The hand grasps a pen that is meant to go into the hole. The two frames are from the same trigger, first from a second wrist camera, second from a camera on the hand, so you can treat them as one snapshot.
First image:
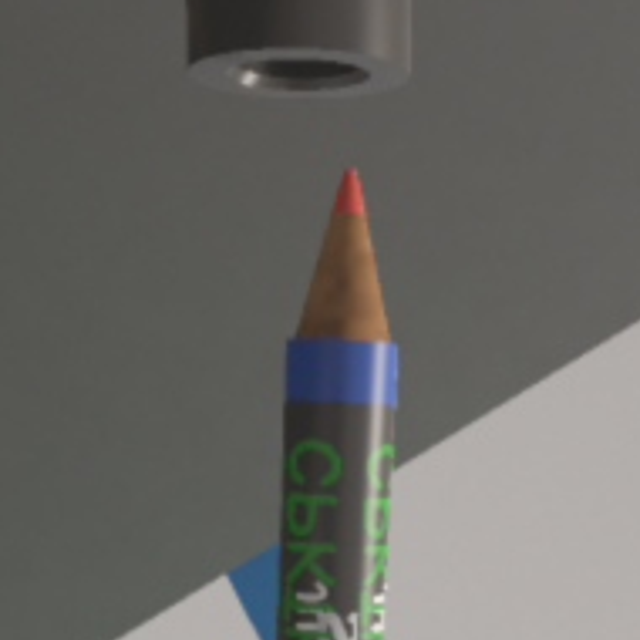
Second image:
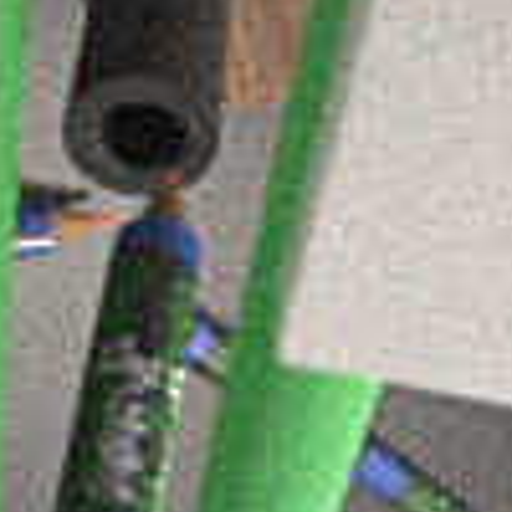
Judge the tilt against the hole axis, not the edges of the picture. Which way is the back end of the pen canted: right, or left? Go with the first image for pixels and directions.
It's canted left.
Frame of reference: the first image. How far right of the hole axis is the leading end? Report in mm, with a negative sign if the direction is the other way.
3.9
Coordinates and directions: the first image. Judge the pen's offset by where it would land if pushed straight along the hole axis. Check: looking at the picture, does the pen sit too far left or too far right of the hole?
Too far right
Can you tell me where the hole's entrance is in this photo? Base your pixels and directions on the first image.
(299, 75)
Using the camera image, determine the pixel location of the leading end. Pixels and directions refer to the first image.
(349, 170)
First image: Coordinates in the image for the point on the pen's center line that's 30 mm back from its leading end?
(332, 569)
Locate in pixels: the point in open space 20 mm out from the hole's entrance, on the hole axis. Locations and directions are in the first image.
(300, 356)
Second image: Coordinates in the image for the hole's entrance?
(140, 139)
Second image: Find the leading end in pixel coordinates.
(172, 176)
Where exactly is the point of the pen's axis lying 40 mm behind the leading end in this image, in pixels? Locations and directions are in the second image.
(119, 441)
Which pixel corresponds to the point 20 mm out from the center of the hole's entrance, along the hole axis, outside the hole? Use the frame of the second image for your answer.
(122, 253)
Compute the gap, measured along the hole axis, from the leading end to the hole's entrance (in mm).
6.6 mm
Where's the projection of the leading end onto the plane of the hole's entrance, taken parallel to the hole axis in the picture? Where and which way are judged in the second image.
(176, 141)
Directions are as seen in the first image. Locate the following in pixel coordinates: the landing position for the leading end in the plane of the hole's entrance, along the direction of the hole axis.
(350, 74)
